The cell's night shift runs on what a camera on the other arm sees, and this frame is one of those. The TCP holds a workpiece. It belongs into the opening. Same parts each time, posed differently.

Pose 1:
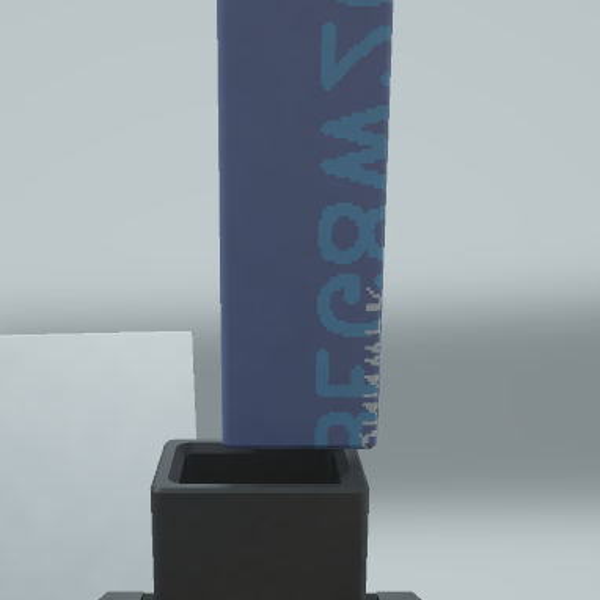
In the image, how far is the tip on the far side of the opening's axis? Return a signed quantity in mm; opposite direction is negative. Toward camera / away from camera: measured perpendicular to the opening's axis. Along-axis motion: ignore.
3.5

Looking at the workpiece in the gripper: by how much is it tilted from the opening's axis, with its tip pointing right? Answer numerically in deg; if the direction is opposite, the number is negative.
0.0

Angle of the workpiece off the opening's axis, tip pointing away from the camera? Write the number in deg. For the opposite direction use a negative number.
0.0

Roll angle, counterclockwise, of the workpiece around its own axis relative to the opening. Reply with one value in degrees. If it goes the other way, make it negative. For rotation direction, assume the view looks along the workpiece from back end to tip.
-0.2

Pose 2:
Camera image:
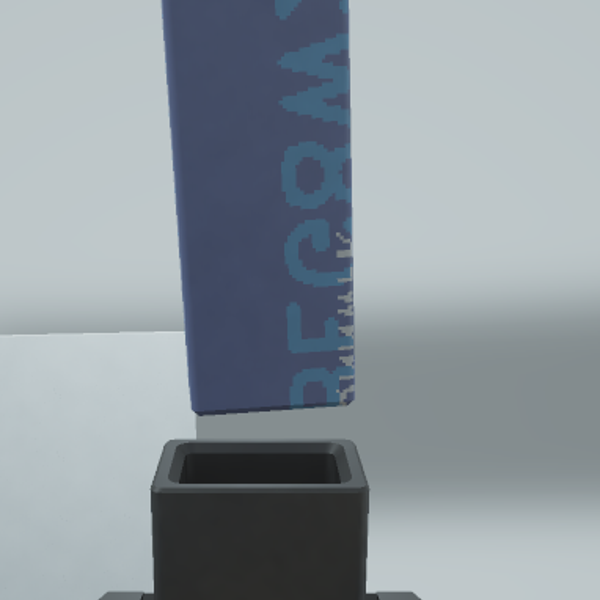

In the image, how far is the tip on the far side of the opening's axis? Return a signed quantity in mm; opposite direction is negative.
-1.4

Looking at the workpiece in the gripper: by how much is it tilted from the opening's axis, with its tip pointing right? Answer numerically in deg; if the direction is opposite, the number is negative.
2.7

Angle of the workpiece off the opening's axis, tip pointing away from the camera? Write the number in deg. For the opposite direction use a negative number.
1.7

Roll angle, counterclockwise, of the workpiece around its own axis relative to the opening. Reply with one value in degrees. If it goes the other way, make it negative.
5.3

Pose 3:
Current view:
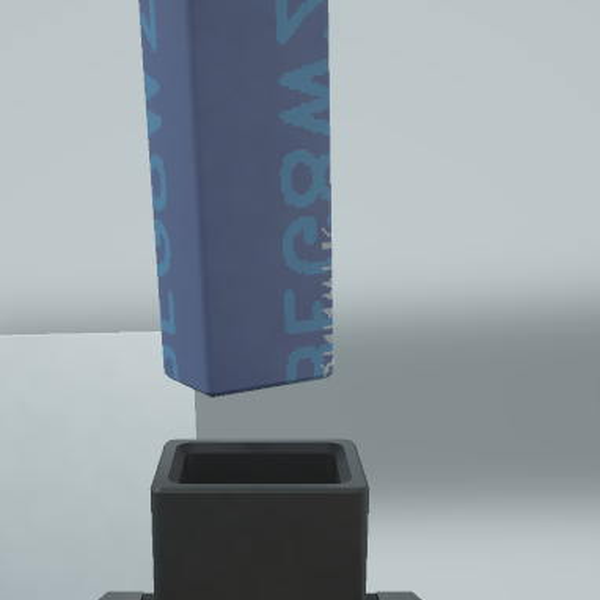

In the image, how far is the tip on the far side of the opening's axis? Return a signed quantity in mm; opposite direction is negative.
11.3

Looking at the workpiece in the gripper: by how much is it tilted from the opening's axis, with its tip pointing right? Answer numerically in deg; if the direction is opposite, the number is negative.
2.1

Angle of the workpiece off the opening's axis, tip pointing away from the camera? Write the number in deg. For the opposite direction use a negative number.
0.9

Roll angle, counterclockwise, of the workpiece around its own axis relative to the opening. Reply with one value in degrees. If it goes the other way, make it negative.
28.6

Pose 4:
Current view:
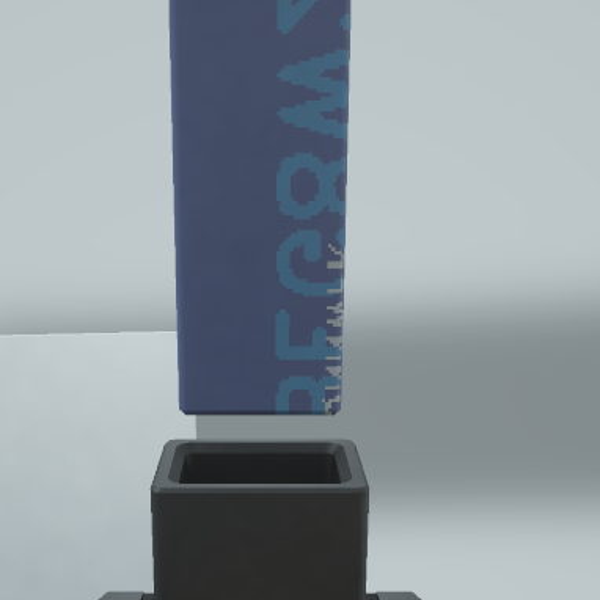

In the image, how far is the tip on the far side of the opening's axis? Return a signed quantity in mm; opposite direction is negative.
0.0

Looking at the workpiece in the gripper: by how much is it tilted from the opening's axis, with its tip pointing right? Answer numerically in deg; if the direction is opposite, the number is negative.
0.0

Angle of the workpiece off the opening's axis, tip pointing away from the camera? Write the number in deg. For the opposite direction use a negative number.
0.0

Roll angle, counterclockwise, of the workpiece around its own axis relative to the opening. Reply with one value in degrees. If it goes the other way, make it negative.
0.0

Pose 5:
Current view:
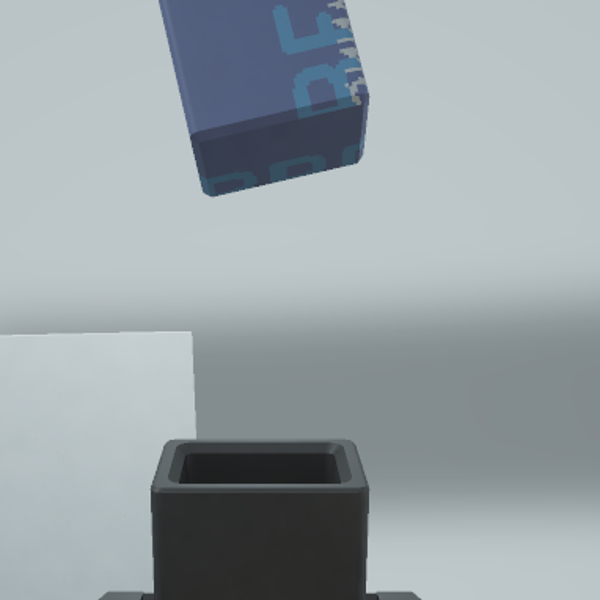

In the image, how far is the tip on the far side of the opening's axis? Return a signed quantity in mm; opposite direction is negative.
-4.9

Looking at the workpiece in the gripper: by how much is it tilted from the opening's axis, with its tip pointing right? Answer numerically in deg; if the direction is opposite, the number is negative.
12.9

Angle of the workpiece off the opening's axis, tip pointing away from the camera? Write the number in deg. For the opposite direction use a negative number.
-27.9

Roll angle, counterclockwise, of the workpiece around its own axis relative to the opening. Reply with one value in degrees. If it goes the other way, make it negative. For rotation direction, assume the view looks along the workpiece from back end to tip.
0.3

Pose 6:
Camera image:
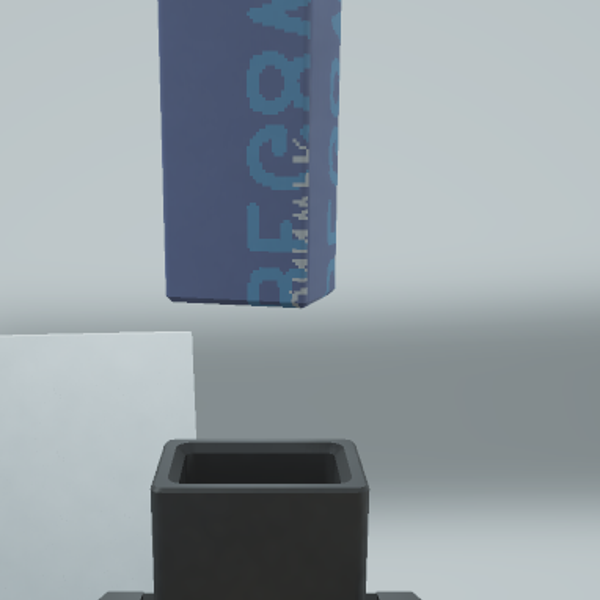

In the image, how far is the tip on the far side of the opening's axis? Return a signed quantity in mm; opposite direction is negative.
10.3

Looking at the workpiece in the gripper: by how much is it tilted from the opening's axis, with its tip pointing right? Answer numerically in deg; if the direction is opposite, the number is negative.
0.0

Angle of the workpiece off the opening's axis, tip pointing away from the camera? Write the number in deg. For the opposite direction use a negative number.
0.0

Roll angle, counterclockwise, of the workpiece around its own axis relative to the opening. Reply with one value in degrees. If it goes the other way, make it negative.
-18.1

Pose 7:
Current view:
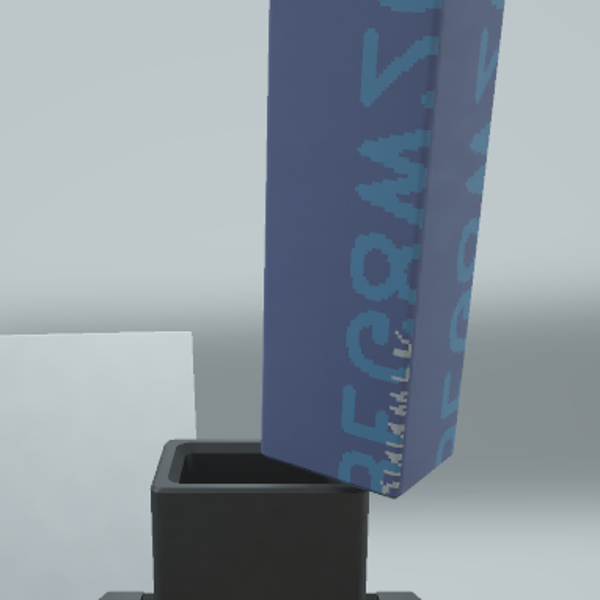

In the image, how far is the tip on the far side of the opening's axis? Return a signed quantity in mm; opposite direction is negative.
-3.5

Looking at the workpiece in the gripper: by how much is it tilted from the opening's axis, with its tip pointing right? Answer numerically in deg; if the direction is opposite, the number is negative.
-1.4

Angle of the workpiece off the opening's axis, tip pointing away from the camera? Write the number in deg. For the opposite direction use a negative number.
9.4

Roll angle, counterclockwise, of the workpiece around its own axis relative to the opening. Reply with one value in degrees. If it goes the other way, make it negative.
-35.1
